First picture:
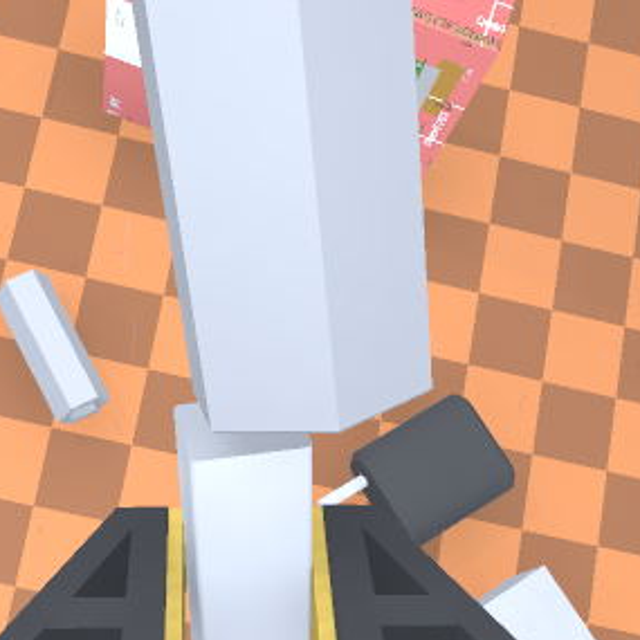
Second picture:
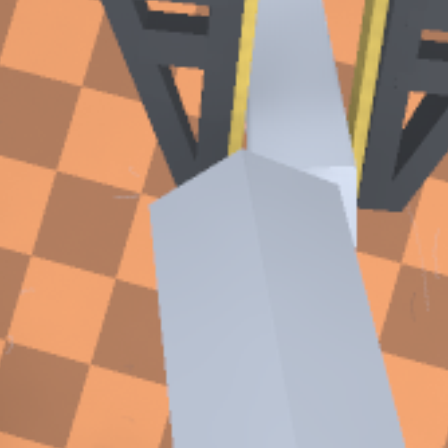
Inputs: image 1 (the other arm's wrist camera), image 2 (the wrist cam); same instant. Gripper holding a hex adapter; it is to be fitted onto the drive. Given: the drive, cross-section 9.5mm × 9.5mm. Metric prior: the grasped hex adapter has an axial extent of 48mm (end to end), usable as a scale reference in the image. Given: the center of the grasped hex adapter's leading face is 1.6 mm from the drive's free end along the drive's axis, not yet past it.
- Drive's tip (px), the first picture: (240, 425)
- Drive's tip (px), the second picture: (304, 215)
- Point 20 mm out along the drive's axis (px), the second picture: (321, 342)

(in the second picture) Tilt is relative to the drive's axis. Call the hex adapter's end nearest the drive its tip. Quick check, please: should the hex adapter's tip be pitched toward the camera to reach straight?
No

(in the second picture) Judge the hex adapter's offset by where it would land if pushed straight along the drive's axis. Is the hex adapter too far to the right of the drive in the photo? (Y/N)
N
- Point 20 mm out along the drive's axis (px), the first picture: (230, 162)
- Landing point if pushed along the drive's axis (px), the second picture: (244, 227)
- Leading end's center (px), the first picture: (307, 394)
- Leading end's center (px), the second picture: (245, 236)
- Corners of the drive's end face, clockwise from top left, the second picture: (250, 172), (357, 165), (355, 257), (255, 263)
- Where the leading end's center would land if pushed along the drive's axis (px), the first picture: (307, 412)
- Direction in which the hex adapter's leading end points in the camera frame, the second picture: [-0.10, -0.77, 0.63]

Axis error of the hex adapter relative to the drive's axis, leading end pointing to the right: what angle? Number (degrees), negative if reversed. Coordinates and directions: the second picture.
-4

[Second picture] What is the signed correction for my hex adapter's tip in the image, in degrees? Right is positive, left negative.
4°

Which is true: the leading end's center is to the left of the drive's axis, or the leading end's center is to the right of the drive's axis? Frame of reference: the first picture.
Right
